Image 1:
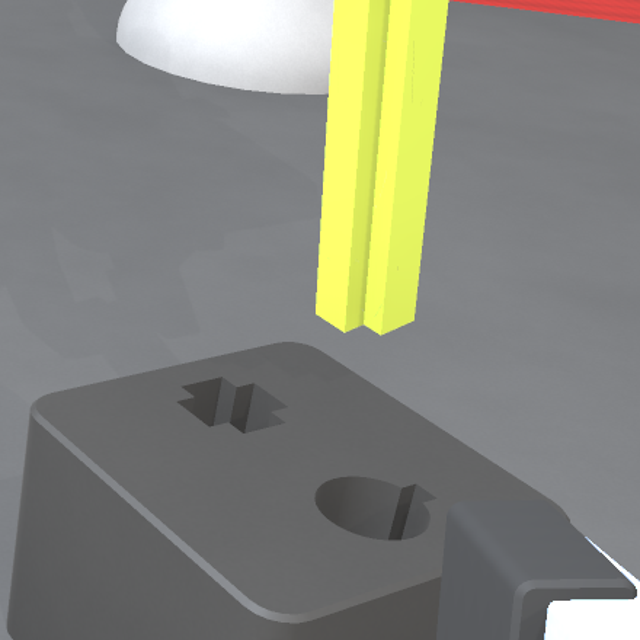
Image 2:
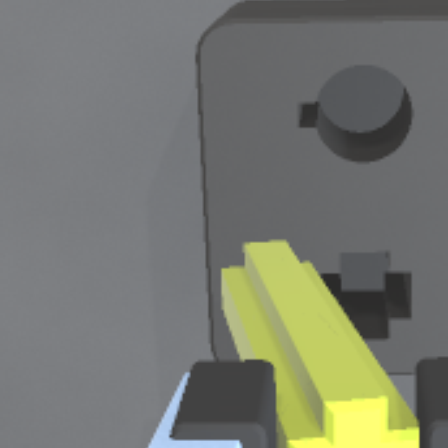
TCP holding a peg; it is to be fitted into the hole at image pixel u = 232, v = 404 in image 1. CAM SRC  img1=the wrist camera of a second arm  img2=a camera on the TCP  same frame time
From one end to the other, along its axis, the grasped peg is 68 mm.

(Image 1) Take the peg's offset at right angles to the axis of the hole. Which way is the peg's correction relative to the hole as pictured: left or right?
Left

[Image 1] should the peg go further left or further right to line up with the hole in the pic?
further left

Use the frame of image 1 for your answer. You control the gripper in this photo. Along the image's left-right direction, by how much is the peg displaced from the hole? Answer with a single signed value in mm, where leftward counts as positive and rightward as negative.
-17 mm

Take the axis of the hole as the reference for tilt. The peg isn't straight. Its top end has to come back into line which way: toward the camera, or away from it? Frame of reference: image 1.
away

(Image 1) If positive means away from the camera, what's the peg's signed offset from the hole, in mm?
+6 mm

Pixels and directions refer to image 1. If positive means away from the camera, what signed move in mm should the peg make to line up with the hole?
-6 mm

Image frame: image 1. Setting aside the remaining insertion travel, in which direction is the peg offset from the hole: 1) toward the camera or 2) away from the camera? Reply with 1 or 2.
2

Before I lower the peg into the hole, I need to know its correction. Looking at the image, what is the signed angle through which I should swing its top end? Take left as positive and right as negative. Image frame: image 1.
-7°
